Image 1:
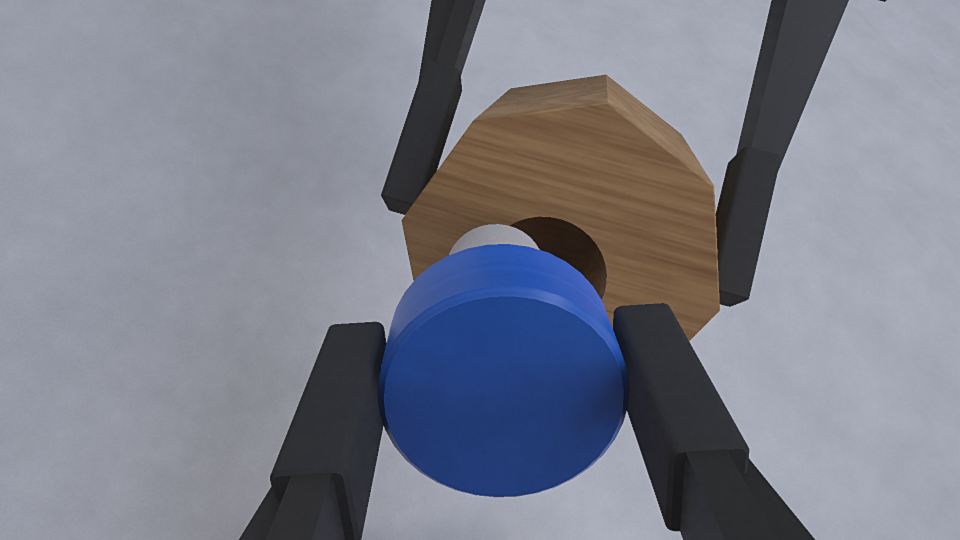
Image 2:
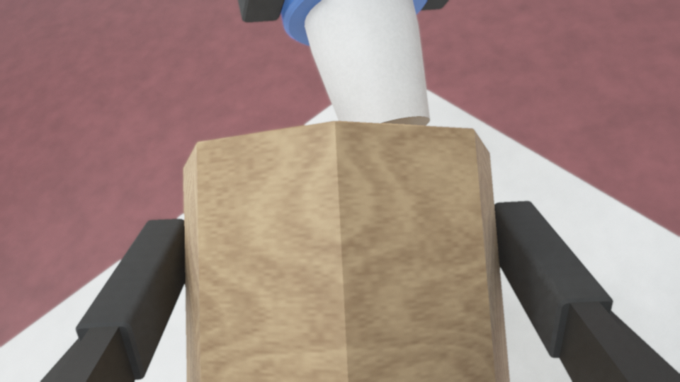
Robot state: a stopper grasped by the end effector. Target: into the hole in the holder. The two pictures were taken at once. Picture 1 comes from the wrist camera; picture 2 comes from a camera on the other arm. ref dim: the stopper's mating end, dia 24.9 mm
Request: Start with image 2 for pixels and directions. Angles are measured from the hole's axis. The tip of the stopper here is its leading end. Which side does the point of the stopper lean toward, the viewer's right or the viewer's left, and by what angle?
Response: The viewer's right, 10°

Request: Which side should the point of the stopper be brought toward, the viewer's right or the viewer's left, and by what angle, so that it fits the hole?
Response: The viewer's left, 10°

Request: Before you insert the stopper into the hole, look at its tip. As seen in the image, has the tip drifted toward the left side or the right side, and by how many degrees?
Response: The right side, 10 degrees

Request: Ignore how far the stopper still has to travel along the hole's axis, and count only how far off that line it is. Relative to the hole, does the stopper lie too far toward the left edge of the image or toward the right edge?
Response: It lies too far toward the right edge.

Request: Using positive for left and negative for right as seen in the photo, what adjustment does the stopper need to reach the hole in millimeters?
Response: +9.6 mm
